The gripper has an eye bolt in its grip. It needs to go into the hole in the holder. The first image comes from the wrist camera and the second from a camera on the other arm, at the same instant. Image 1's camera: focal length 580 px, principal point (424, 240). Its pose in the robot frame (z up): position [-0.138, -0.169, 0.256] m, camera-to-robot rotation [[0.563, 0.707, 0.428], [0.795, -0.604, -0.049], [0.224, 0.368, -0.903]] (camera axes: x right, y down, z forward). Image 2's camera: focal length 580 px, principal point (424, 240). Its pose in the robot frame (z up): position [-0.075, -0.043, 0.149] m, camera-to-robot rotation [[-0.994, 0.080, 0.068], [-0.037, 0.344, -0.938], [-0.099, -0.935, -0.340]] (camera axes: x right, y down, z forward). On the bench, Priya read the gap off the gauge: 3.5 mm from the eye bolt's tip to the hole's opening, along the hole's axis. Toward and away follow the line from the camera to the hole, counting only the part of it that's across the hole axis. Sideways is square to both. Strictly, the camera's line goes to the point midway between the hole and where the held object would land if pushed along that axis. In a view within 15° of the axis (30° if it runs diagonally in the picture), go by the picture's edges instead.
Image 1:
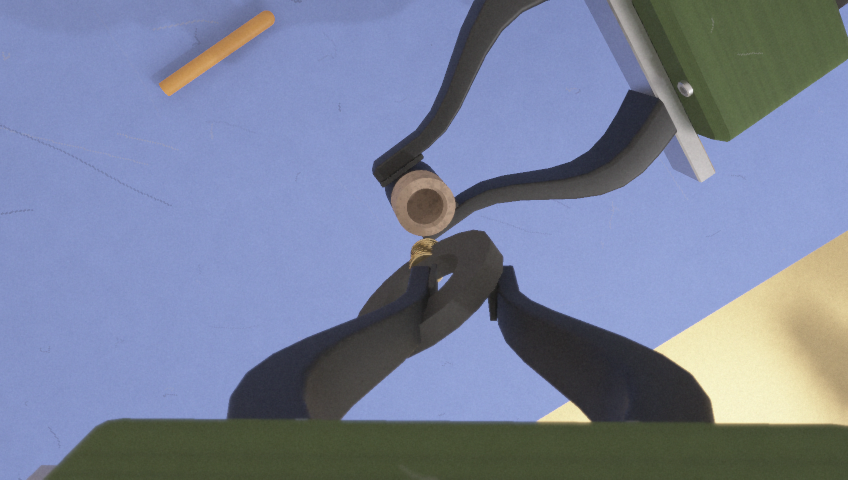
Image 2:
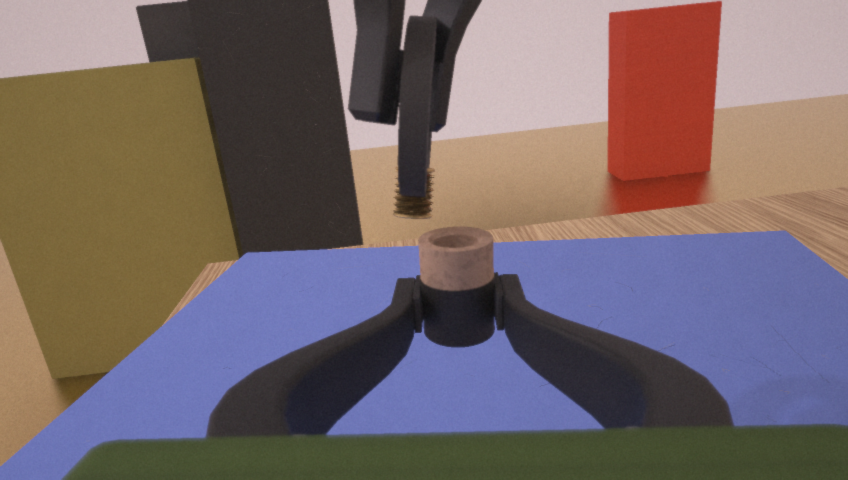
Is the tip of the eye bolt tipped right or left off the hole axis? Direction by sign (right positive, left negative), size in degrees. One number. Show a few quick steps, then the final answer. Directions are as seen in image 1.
Tip at (427, 253)
30 mm back along its center line: (426, 301)
If it were straight, that would be at (452, 298)
The difference has a component of 23.5 px left
At about 4.15 px/mm, that's 23.5 / 4.15 = 5.7 mm
Its tail end leans asin(5.7 / 30) = 11° that way, so its tip points right
Final answer: 11
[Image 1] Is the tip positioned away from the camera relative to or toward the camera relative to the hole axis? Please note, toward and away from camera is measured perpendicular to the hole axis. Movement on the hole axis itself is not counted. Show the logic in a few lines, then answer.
Image 1: tip at (427, 253), hole at (425, 207)
Image 2: tip at (412, 216), hole at (455, 238)
Let g be the gap along the axis, d the offset away from image 1's camera, and s the offset to the right in image 1
s ≈ -6.3 mm
In image 1 it looks 11.2 mm out along the axis: 0.35 g + 0.94 d + 0.05 s = 11.2
In image 2 it looks 5.8 mm out along the axis: 0.94 g + 0.04 d - 0.33 s = 5.8
Solving: g = 3.5 mm, d = 10.9 mm
Final answer: Away
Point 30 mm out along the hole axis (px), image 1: (450, 244)
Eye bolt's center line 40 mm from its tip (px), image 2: (422, 46)
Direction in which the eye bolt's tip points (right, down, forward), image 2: [-0.06, 0.98, 0.16]
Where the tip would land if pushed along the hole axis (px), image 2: (413, 229)
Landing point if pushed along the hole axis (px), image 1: (425, 249)
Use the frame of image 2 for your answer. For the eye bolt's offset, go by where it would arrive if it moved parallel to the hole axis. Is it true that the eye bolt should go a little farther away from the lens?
No
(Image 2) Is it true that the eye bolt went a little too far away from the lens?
Yes
